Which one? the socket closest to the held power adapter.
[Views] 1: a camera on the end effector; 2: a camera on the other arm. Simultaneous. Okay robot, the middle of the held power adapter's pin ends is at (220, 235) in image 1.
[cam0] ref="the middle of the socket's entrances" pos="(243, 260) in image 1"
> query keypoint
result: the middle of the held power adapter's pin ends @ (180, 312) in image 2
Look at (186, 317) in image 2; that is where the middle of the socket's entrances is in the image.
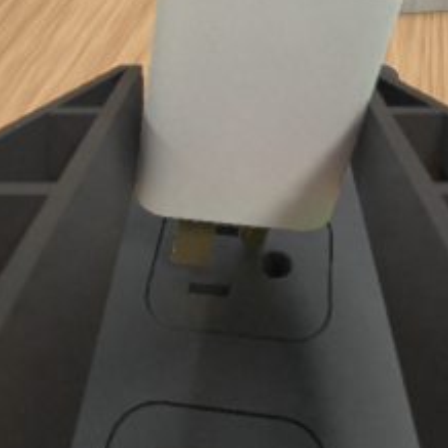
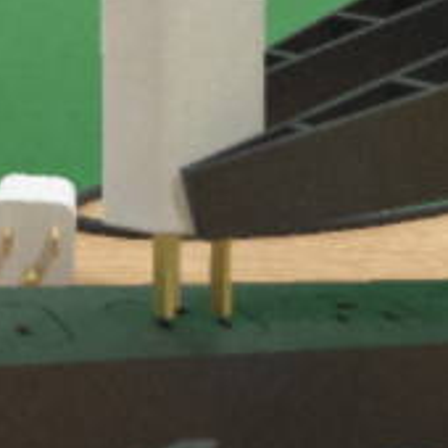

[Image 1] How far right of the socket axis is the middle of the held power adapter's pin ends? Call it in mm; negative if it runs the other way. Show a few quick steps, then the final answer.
Tip at (220, 235), socket at (243, 260)
Gap along the axis ≈ 2.4 mm
Pushed straight in, it lands at (220, 243)
Its miss has a component of 23.4 px left
Scale that way ≈ 5.58 px/mm
Offset = 23.4 / 5.58 = 4.2 mm
Final answer: -4.2

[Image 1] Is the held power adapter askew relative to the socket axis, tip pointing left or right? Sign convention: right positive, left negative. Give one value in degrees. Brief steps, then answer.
Tip at (220, 235)
50 mm back along its center line: (268, 9)
If it were straight, that would be at (225, 4)
The difference has a component of 43.0 px right
At about 7.01 px/mm, that's 43.0 / 7.01 = 6.1 mm
Its back end leans asin(6.1 / 50) = 7° that way, so its tip points left
Final answer: -7

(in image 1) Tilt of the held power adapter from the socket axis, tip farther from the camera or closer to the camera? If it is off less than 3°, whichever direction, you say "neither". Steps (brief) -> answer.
If it were straight, the held power adapter would be seen about 39° from end-on
It's seen about 39° from end-on
Its back end leans 39 - 39 = 0°
Final answer: neither

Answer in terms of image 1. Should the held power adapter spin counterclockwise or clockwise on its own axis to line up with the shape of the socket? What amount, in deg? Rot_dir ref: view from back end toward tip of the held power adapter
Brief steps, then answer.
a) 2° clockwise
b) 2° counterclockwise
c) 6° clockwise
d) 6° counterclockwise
Across its tip, its midline runs from (174, 230) to (265, 239)
Matched to the socket, that would run from (175, 226) to (265, 243)
So it's rolled about 6° counterclockwise
Final answer: c

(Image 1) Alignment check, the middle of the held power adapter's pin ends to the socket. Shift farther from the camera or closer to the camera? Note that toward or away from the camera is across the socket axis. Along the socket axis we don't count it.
closer

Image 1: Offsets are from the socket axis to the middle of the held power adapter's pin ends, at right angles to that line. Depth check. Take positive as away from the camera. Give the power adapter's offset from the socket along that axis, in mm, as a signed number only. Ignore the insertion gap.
+3.5
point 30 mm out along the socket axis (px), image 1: (249, 137)
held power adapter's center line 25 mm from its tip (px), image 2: (181, 191)
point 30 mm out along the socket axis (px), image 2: (194, 177)
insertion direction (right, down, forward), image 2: [-0.11, 0.96, 0.26]
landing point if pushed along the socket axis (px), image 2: (180, 323)
